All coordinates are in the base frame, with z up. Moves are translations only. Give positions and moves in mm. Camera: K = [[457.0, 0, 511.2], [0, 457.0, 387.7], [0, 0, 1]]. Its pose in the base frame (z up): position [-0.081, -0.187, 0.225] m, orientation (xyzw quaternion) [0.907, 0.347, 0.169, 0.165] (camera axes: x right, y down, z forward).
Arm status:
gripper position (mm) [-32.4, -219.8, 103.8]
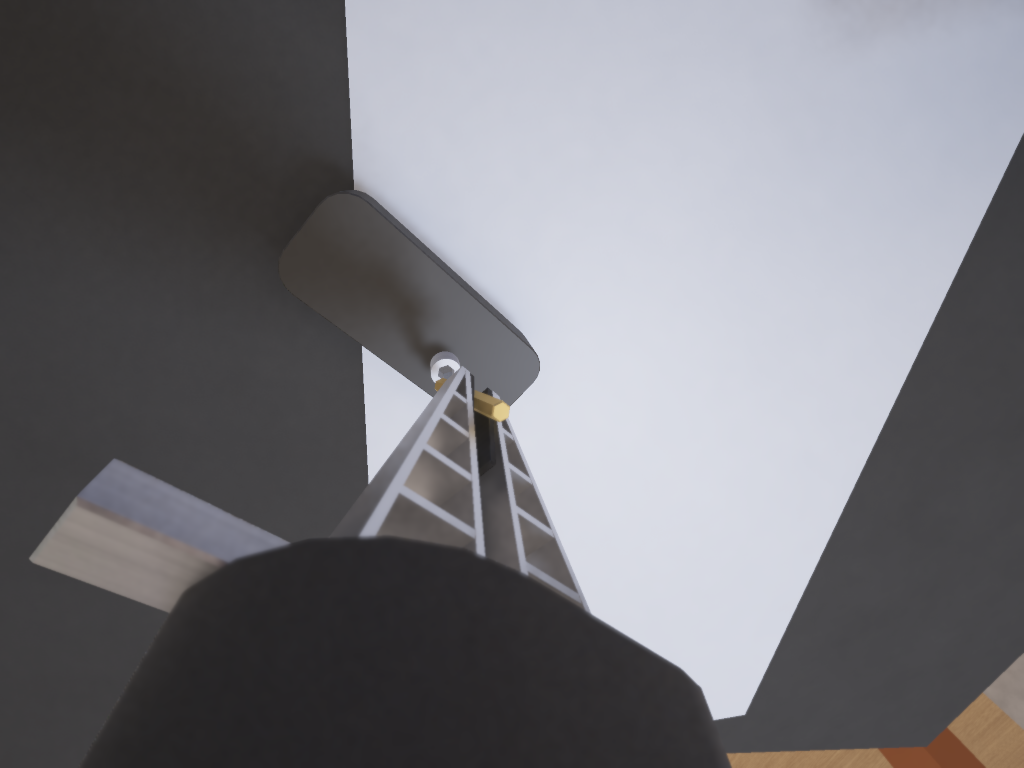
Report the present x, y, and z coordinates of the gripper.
[-32.4, -219.8, 103.8]
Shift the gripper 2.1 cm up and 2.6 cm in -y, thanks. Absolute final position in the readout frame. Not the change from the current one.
[-32.4, -245.8, 124.8]
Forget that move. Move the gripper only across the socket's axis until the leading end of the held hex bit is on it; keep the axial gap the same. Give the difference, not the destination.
[0.6, 2.5, 0.0]
